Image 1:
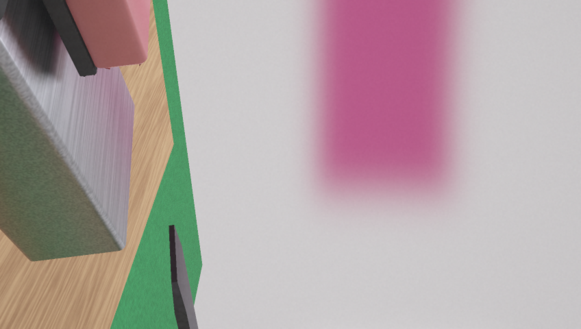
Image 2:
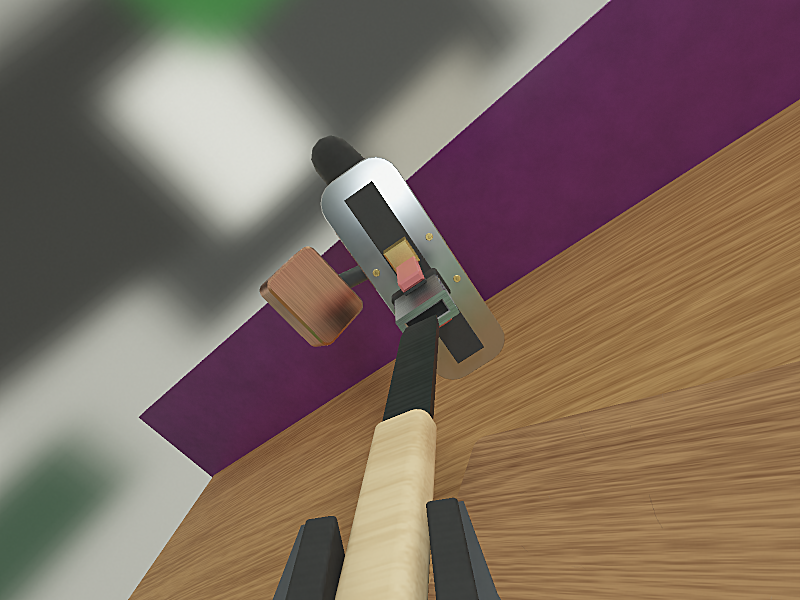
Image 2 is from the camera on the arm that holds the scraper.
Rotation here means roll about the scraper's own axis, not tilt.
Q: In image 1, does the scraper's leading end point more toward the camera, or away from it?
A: Toward
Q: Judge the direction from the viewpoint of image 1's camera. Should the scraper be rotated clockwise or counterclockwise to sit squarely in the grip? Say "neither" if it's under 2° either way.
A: Counterclockwise
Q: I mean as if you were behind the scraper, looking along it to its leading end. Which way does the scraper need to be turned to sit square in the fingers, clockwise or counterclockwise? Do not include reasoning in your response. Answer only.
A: Clockwise
